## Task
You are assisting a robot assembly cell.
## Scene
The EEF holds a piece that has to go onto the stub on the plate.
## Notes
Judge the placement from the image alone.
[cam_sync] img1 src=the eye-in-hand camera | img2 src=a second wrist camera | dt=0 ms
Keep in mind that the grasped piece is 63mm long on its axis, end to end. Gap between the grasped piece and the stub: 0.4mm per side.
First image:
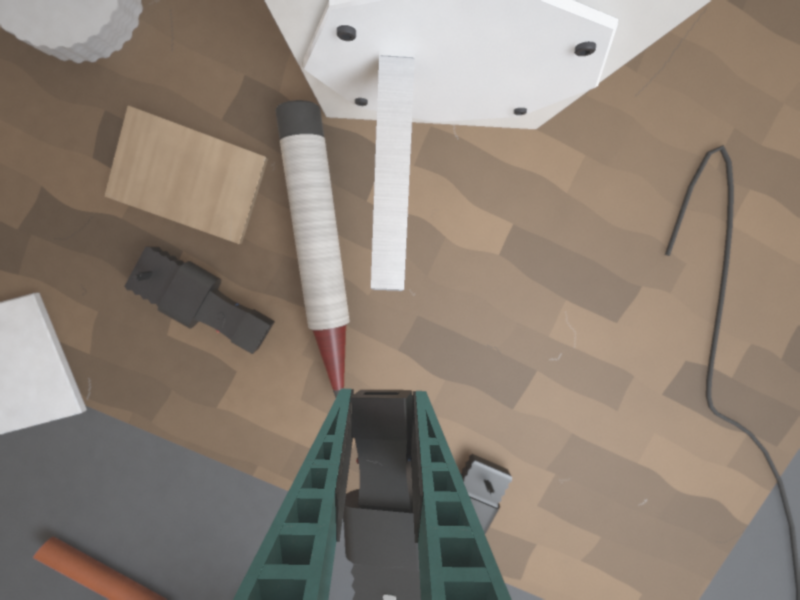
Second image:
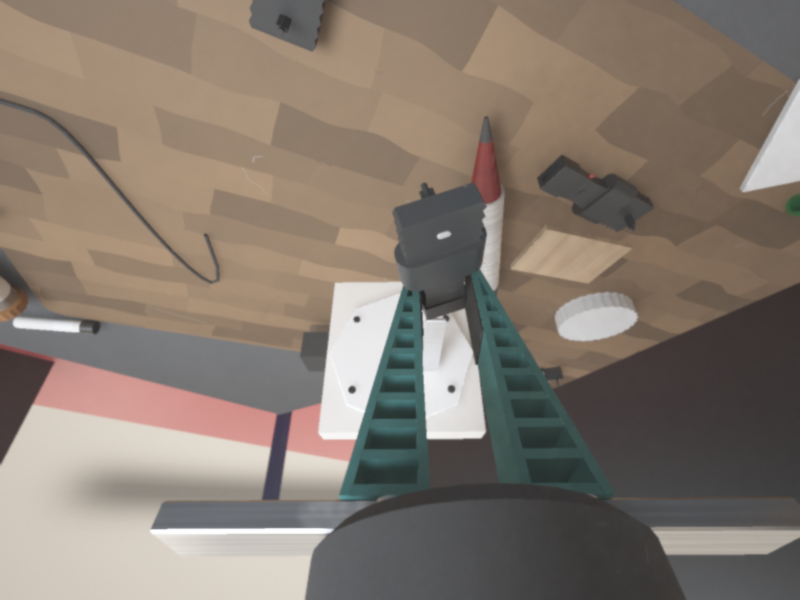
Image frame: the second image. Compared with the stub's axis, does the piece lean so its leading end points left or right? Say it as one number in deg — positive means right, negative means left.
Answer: 4
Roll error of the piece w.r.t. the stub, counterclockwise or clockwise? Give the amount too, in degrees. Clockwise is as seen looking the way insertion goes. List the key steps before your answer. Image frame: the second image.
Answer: Across its leading end, its midline runs from [423, 311] to [462, 298]
Matched to the stub, that would run from [422, 306] to [464, 303]
So it's rolled about 16° counterclockwise
So: 16° counterclockwise
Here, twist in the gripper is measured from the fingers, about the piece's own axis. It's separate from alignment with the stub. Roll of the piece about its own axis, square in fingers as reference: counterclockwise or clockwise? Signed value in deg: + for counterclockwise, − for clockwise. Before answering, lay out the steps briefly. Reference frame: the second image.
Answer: Across its leading end, its midline runs from [423, 311] to [462, 298]
Square in the fingers, that would run from [422, 305] to [464, 303]
So it's rolled about 17° counterclockwise
So: 17
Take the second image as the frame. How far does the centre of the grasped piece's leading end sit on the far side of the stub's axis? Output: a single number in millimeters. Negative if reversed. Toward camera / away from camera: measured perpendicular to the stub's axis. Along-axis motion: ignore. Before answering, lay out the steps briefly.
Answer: The second image: leading end at [443, 304], stub at [436, 319]
The first image: leading end at [381, 393], stub at [387, 290]
Let g be the gap along the axis, d the offset away from the second image's camera, and s the offset to the right in the second image
s ≈ 2.1 mm
In the second image it looks 6.0 mm out along the axis: 0.48 g + 0.88 d - 0.01 s = 6.0
In the first image it looks 29.3 mm out along the axis: 0.99 g - 0.14 d + 0.02 s = 29.3
Solving: g = 28.3 mm, d = -8.6 mm
So: -8.6
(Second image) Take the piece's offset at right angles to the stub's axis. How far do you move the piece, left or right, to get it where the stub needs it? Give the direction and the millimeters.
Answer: 2.1 mm left
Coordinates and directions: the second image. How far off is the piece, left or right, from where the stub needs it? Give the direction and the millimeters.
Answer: 2.1 mm right
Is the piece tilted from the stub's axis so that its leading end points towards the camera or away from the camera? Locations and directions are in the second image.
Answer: Away
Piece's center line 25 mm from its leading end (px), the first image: [386, 481]
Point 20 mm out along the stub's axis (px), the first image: [384, 355]
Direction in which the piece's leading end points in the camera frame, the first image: [-0.06, -1.00, 0.00]
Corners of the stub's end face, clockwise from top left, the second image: [426, 318], [445, 318], [445, 320], [426, 320]
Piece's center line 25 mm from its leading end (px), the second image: [441, 276]
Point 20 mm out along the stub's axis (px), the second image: [438, 296]
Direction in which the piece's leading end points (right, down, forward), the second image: [0.11, 0.42, 0.90]
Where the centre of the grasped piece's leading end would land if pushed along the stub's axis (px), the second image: [438, 336]
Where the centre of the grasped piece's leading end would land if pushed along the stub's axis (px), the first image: [385, 294]
